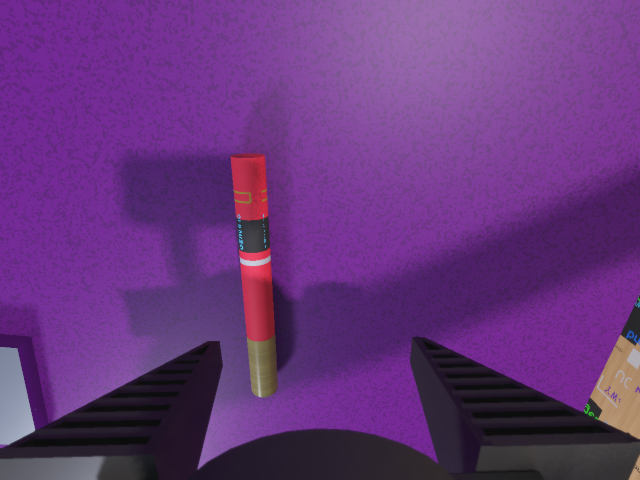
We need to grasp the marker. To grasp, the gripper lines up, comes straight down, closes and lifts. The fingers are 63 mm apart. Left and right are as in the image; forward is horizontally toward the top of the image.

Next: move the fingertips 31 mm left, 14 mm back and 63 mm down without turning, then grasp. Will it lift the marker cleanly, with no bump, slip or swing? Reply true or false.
false

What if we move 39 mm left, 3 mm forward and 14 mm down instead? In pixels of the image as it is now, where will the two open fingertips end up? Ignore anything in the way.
(123, 320) and (296, 317)

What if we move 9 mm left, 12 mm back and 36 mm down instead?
(221, 321) and (365, 318)
